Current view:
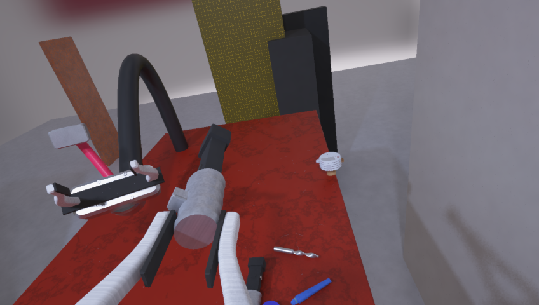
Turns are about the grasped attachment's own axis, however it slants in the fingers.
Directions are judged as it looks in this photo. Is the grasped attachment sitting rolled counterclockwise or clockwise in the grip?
Clockwise

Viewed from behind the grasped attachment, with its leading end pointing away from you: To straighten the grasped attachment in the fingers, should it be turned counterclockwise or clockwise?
Counterclockwise

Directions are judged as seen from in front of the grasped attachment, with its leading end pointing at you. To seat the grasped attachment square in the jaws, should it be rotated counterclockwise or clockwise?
Clockwise

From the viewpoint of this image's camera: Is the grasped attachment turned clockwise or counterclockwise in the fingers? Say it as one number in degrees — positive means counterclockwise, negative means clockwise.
-31
